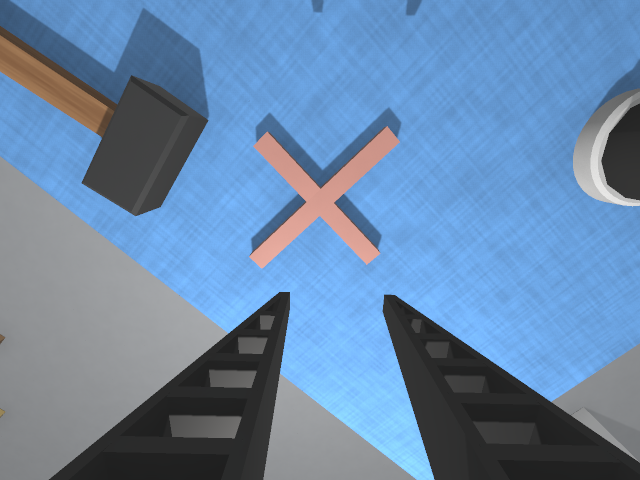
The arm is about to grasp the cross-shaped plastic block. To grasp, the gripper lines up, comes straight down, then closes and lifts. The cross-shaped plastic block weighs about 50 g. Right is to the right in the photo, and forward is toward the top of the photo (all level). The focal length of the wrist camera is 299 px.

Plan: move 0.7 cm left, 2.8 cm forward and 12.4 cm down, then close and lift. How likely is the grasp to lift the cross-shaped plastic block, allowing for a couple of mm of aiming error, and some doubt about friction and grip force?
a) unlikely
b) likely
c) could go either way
b

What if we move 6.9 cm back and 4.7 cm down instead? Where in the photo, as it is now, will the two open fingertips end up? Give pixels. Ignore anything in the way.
(299, 355) and (363, 357)

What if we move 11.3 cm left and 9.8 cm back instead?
(99, 452) and (178, 454)

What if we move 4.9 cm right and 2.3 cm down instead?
(382, 280) and (463, 282)

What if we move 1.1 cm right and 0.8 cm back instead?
(312, 314) and (404, 316)

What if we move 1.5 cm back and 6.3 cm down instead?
(299, 275) and (363, 277)

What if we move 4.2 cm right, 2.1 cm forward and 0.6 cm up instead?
(382, 264) and (484, 267)

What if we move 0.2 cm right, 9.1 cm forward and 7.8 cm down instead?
(300, 114) and (371, 116)

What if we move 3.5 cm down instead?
(295, 271) and (371, 273)
